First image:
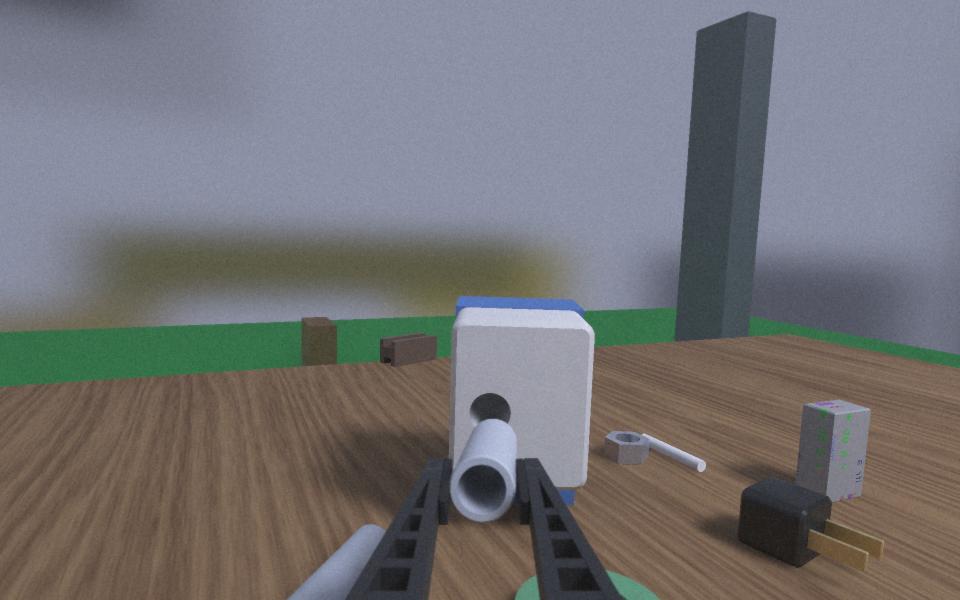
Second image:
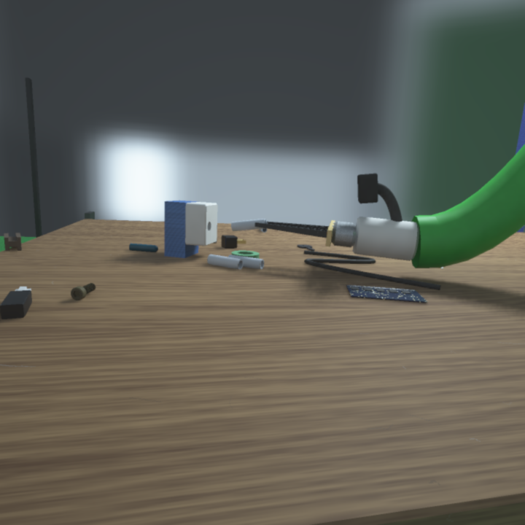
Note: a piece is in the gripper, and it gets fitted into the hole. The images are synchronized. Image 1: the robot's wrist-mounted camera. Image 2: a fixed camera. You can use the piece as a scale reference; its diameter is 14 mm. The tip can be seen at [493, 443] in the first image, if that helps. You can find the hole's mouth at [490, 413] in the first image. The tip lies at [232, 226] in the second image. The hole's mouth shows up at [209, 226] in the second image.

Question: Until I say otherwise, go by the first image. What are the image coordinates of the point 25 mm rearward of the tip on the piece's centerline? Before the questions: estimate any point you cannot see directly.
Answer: [488, 462]
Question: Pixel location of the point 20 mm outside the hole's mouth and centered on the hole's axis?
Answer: [490, 432]
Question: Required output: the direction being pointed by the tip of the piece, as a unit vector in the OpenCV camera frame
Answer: [0.06, 0.04, 1.00]
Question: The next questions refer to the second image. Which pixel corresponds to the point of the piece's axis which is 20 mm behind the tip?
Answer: [245, 225]
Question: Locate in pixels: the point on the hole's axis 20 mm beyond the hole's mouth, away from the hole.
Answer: [222, 227]
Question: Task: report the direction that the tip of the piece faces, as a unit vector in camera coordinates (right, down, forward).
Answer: [-0.95, 0.06, 0.30]
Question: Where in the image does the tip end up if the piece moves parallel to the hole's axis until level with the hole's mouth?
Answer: [209, 224]
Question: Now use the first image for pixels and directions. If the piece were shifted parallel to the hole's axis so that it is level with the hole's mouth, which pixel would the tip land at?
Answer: [492, 406]
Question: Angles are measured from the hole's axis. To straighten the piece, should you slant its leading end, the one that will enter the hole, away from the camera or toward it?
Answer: toward
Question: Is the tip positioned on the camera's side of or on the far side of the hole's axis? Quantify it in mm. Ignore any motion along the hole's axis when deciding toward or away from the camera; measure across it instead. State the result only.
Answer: 2.5 mm to the camera's side
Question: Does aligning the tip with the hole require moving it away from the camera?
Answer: yes
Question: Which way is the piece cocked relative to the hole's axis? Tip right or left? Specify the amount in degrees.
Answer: 3° right
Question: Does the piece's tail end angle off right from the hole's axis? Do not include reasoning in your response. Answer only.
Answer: no
